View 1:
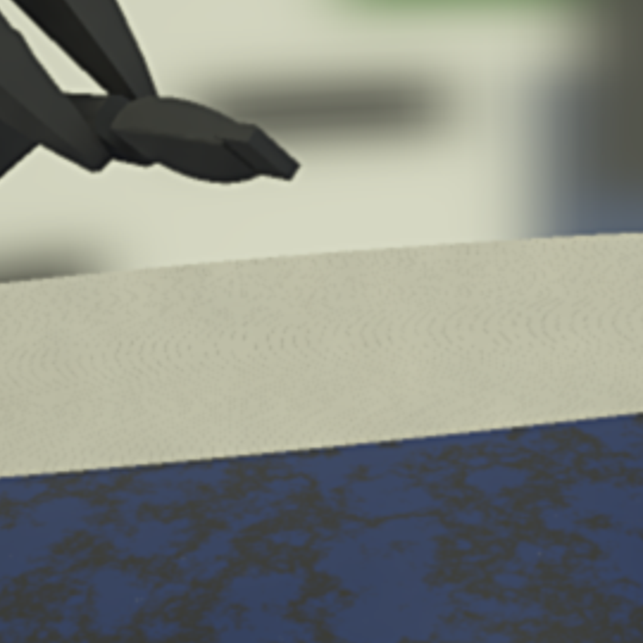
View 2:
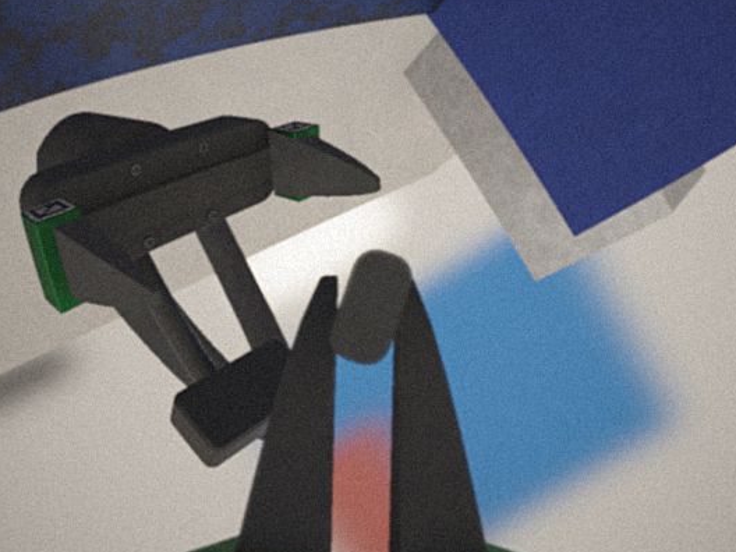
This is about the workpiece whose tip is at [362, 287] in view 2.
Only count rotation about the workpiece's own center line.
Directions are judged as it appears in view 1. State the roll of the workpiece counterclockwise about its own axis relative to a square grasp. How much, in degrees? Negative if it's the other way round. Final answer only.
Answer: 17
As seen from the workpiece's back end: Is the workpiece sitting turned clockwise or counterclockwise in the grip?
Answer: clockwise
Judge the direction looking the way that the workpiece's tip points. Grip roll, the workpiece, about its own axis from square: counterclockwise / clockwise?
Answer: clockwise
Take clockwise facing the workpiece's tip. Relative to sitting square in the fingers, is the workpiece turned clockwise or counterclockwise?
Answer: counterclockwise
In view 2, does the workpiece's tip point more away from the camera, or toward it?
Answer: away
